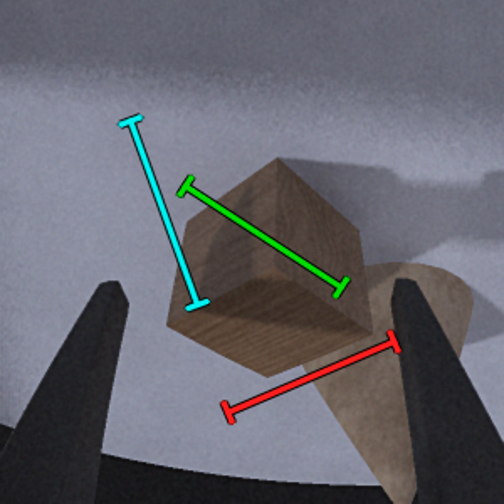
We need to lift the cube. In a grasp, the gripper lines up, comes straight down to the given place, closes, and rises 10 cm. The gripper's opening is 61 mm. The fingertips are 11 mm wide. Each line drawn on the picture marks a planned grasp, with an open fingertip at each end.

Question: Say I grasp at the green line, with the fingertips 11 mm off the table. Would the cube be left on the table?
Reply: No.
